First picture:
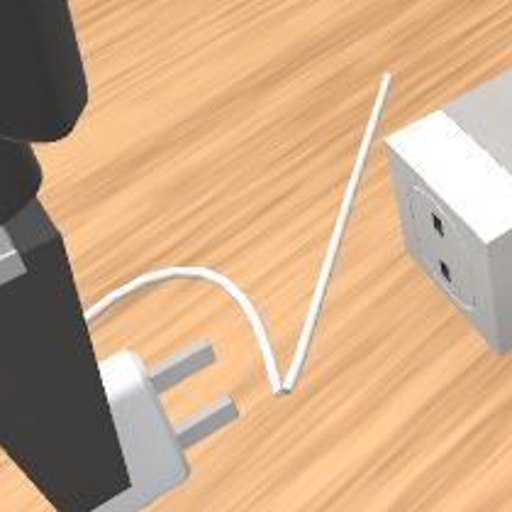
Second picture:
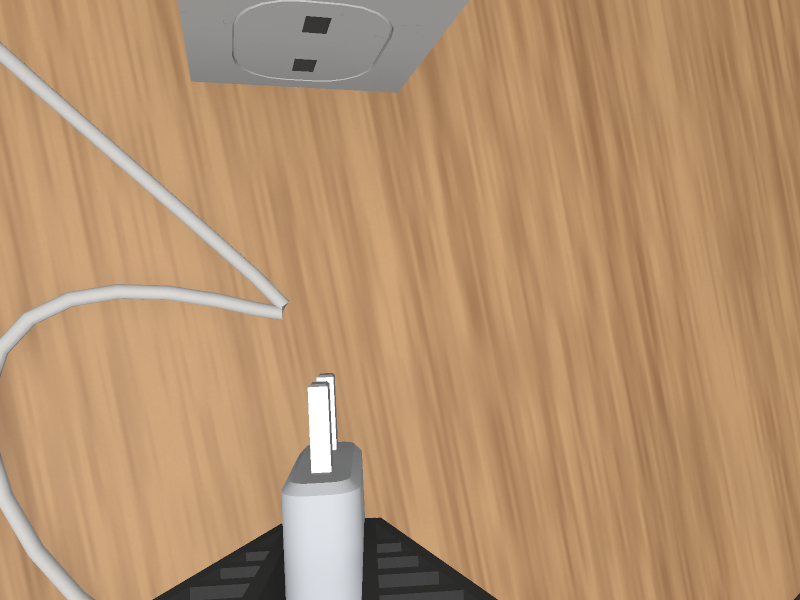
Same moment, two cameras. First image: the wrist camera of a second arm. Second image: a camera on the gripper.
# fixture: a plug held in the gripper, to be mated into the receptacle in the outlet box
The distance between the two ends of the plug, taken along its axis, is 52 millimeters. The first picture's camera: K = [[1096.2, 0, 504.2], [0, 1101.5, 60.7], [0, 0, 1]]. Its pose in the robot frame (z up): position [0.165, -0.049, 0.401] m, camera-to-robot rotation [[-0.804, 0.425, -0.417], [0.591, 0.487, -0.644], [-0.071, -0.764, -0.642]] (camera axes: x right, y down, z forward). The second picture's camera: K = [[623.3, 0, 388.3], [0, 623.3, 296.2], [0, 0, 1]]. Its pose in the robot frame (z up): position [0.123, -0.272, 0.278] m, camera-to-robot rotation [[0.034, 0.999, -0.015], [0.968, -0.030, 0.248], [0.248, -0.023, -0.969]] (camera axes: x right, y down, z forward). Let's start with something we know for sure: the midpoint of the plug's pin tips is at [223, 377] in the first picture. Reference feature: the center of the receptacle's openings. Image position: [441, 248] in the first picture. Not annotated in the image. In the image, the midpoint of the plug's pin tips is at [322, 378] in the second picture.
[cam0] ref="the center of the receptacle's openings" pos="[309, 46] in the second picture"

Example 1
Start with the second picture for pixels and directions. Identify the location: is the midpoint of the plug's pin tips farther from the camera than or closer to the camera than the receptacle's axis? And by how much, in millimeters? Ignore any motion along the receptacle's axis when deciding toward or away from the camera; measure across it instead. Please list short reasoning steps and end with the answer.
The second picture: leading end at [322, 378], receptacle at [309, 46]
The first picture: leading end at [223, 377], receptacle at [441, 248]
Let g be the gap along the axis, d the offset away from the second picture's camera, and s the offset to the right in the second picture
s ≈ 0.4 mm
In the second picture it looks 68.4 mm out along the axis: 0.92 g + 0.39 d = 68.4
In the first picture it looks -0.6 mm across the axis (down is positive): 0.72 d + 0.7 s = -0.6
Solving: g = 74.9 mm, d = -1.2 mm
Answer: 1.2 mm closer

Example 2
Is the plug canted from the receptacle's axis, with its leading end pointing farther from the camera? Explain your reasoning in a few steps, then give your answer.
Leading end at [322, 378]
30 mm back along its center line: [328, 514]
If it were straight, that would be at [326, 513]
The difference has a component of 1.2 px closer to the camera
At about 1.48 px/mm, that's 1.2 / 1.48 = 0.8 mm
Its tail end leans asin(0.8 / 30) = 2° that way, so its leading end points farther from the camera
Answer: Yes

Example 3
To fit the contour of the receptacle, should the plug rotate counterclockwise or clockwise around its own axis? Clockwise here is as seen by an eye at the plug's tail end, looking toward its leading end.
Clockwise

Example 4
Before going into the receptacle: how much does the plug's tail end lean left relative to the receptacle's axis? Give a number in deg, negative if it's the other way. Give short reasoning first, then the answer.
Leading end at [322, 378]
30 mm back along its center line: [328, 514]
If it were straight, that would be at [326, 513]
The difference has a component of 1.7 px right
At about 4.55 px/mm, that's 1.7 / 4.55 = 0.4 mm
Its tail end leans asin(0.4 / 30) = 1° that way, so its leading end points left
Answer: -1
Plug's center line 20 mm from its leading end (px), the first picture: [156, 416]
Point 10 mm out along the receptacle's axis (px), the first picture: [414, 264]
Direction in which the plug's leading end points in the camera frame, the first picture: [0.80, -0.41, 0.44]
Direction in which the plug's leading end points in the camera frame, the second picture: [-0.05, -1.00, 0.04]
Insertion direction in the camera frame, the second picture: [-0.03, -1.00, 0.01]
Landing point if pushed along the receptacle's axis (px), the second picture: [311, 44]
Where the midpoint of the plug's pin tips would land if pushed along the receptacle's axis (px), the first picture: [441, 246]
